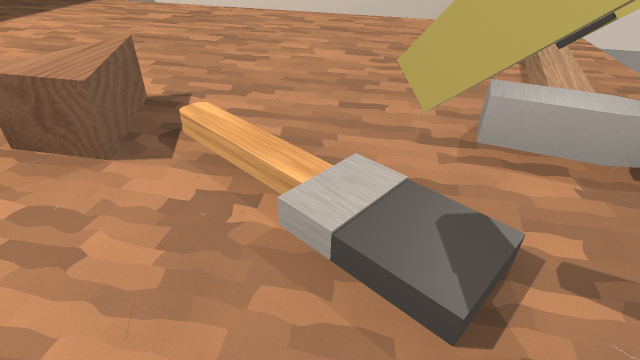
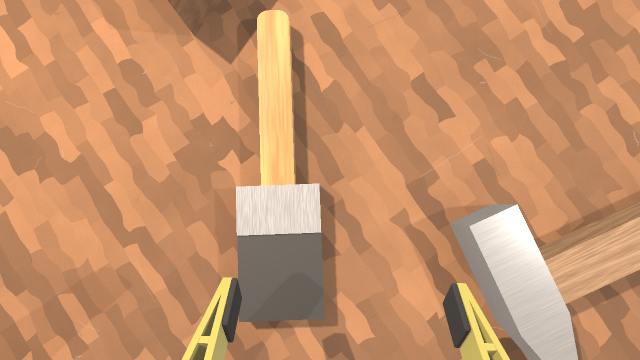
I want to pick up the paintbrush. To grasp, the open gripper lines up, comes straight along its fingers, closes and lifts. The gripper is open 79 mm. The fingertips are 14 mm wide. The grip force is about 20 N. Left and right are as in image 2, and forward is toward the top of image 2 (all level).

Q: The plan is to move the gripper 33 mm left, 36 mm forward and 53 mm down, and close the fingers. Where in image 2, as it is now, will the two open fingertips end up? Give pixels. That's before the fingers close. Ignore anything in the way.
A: (202, 196) and (349, 200)

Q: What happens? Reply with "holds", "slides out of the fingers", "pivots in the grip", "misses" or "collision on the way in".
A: holds
